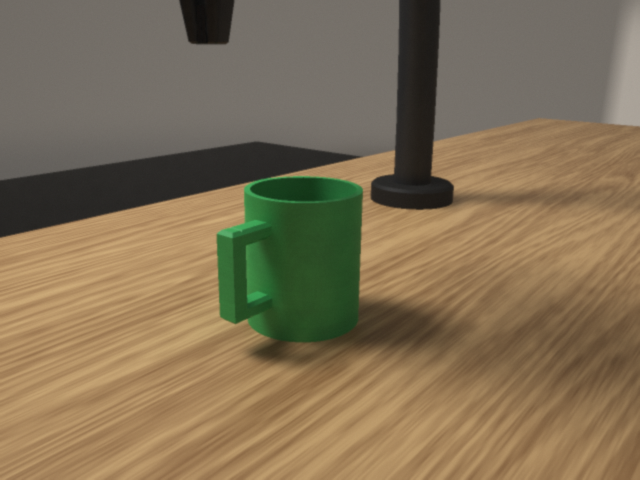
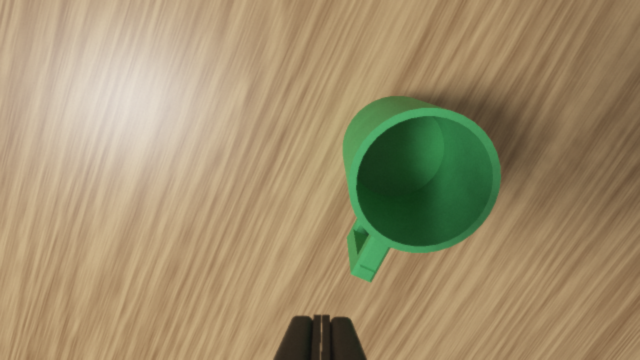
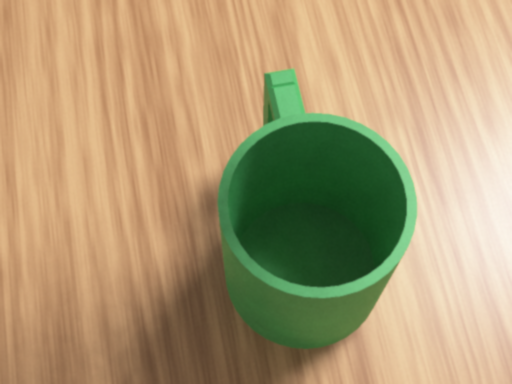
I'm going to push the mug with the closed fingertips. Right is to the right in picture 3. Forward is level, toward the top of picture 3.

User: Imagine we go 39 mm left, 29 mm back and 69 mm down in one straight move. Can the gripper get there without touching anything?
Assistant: Yes
